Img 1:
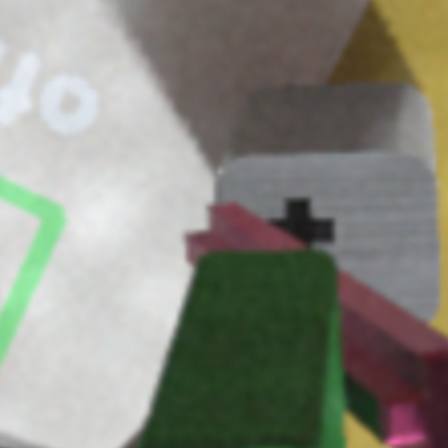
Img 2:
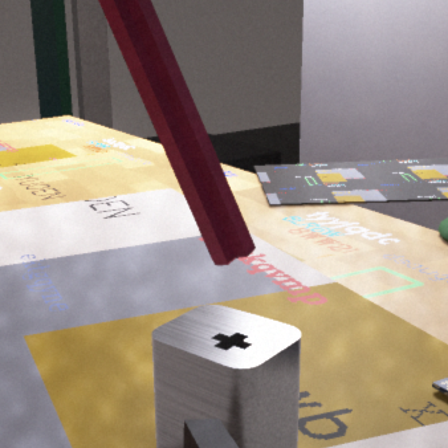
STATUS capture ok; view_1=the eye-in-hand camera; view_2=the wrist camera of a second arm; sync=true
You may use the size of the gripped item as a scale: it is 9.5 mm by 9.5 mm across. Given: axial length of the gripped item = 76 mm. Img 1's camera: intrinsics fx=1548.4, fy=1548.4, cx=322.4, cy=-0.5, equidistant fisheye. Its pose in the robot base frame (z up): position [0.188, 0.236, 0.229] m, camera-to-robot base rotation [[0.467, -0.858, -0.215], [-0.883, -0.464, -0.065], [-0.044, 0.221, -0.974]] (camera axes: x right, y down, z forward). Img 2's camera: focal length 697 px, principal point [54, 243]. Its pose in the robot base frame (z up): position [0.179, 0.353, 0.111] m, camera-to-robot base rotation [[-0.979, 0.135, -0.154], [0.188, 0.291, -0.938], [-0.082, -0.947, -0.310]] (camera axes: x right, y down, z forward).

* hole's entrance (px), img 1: [298, 231]
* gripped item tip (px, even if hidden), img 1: [223, 242]
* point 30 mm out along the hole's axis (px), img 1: [283, 323]
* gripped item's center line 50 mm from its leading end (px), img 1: [342, 335]
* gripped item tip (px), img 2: [234, 256]
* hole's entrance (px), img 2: [231, 341]
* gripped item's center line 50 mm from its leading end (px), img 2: [139, 36]
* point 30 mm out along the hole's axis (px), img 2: [231, 221]
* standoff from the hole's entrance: 26 mm
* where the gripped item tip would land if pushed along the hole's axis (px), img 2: [234, 363]
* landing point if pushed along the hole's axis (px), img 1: [243, 171]

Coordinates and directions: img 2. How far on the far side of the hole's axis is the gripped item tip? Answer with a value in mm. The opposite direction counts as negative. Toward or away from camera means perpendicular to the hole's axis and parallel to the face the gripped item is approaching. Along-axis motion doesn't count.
-11

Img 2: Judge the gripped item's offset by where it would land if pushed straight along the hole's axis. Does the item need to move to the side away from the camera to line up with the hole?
Yes

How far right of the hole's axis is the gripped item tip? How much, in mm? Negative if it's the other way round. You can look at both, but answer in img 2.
1

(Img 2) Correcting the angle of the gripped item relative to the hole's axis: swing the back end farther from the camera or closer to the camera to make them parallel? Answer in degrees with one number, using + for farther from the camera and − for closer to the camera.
-2

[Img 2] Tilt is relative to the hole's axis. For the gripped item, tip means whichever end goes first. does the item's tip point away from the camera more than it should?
no

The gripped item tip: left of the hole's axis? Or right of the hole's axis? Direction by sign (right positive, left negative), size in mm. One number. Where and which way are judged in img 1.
-9

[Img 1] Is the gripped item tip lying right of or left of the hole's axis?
left
